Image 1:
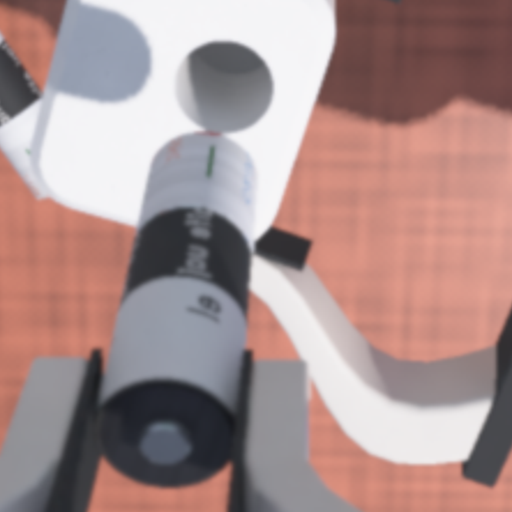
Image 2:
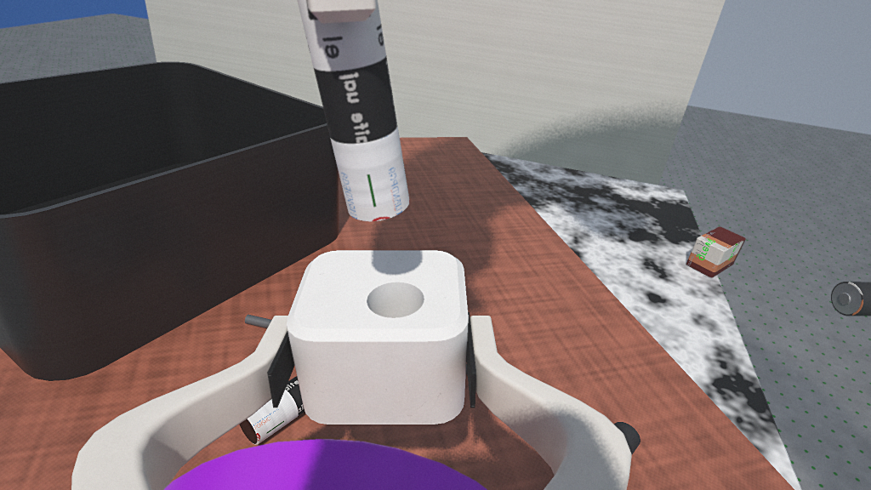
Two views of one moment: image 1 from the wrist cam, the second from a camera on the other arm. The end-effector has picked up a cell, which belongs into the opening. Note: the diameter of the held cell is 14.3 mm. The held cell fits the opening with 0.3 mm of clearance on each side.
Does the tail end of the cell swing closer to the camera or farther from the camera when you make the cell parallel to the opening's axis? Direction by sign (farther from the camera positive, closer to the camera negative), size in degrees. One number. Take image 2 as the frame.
1
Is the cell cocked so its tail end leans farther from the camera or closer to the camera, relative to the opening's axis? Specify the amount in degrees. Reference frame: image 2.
closer, 1°
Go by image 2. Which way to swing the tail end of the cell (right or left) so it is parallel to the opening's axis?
right
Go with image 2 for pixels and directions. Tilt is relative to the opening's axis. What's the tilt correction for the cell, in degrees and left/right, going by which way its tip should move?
7° left
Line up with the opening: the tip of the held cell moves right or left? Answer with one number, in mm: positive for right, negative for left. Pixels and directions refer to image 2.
2.6
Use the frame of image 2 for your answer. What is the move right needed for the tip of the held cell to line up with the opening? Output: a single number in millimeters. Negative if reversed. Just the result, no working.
2.6
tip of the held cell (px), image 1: (203, 177)
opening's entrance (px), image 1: (224, 87)
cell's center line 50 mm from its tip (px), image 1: (165, 437)
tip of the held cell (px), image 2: (379, 206)
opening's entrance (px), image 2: (395, 299)
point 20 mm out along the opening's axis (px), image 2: (392, 232)
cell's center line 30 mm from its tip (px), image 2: (352, 74)
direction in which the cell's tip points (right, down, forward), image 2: [0.11, 0.82, 0.56]
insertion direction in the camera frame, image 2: [0.00, 0.85, 0.53]
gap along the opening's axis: 27.1 mm
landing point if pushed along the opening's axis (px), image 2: (385, 298)
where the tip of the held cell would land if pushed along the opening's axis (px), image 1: (218, 103)
